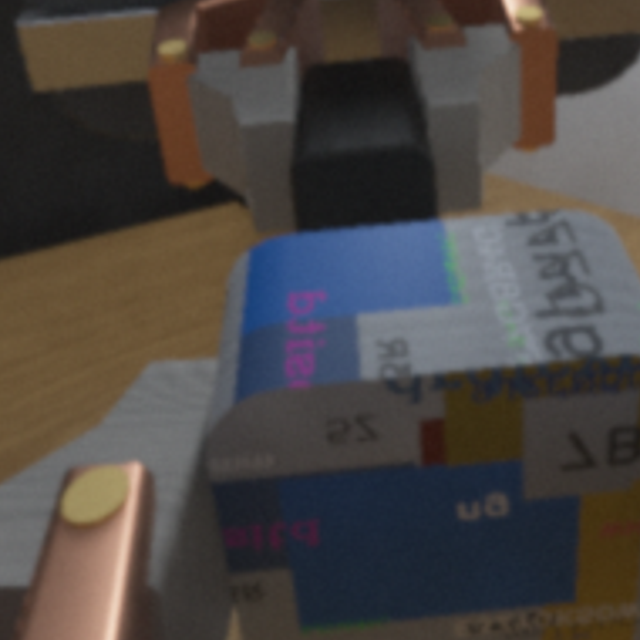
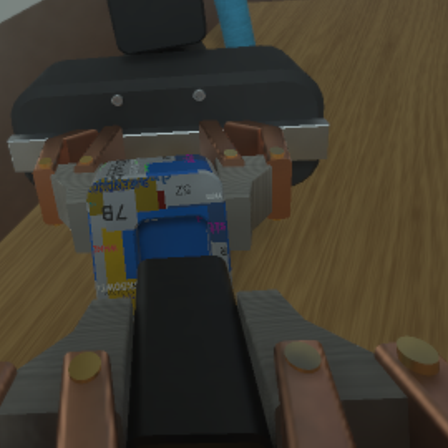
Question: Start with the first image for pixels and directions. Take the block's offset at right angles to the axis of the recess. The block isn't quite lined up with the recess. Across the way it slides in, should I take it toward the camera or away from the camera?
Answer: away
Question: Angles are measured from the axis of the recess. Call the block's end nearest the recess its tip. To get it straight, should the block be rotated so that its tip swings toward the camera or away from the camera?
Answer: Away from the camera
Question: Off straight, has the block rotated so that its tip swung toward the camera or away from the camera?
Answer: Toward the camera
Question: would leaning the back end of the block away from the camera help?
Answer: no
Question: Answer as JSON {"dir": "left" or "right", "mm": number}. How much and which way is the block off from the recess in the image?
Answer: {"dir": "left", "mm": 1}
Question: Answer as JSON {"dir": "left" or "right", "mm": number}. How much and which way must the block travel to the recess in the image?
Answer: {"dir": "right", "mm": 1}
